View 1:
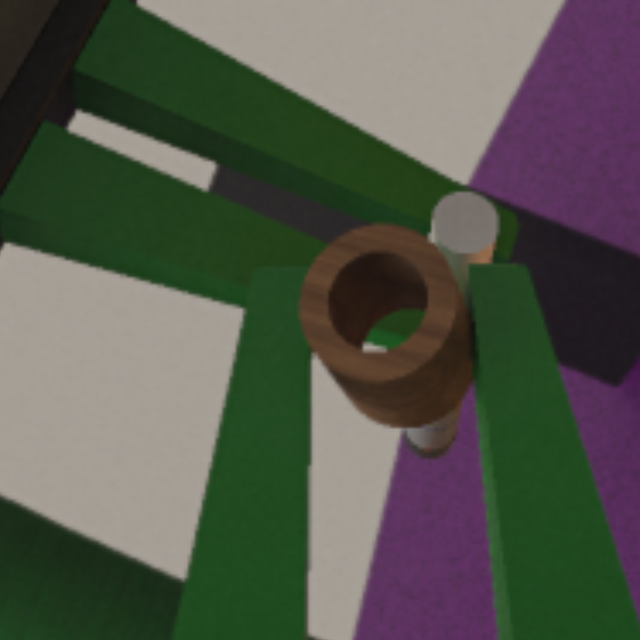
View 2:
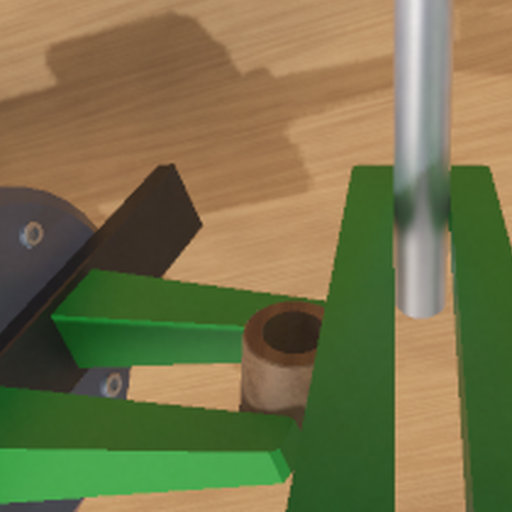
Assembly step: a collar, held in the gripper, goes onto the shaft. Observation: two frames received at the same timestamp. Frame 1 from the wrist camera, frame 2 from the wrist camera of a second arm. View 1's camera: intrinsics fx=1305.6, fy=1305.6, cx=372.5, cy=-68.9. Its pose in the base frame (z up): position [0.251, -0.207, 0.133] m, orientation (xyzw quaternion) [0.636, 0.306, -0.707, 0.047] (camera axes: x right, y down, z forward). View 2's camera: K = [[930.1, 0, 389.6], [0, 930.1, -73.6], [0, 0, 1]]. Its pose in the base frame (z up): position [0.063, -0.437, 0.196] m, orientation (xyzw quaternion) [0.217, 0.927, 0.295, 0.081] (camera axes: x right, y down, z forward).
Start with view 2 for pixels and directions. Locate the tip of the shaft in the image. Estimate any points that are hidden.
(420, 297)

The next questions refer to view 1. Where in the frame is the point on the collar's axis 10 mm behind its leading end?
(392, 326)

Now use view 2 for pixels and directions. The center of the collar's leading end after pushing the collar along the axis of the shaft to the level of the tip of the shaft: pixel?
(292, 303)

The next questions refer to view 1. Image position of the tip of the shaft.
(465, 222)

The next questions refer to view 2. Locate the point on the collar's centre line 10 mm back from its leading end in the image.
(291, 384)

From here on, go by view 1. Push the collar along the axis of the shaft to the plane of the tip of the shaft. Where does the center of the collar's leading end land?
(405, 371)

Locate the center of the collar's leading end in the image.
(407, 354)

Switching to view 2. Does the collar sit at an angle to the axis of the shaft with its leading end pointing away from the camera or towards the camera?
away

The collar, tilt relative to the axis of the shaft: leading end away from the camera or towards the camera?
away

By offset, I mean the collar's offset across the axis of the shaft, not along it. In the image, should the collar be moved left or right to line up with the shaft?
Right

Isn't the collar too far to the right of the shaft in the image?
No

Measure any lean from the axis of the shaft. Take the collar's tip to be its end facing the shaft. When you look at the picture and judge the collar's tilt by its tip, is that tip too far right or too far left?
The tip is too far right.

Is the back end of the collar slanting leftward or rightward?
It slants leftward.

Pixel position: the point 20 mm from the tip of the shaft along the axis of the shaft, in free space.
(419, 386)

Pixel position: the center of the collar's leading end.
(294, 331)

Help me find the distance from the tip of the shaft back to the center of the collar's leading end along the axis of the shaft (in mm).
6.1
